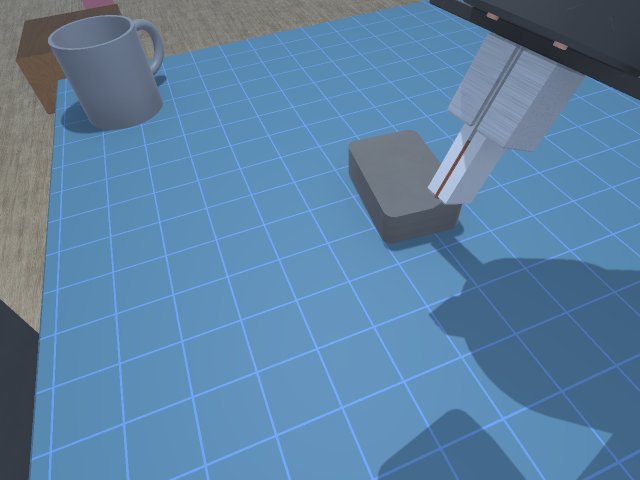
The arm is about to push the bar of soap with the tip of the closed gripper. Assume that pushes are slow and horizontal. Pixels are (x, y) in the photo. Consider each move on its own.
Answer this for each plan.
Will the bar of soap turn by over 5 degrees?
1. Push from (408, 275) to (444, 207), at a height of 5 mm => Yes.
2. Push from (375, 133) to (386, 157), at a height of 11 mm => No.
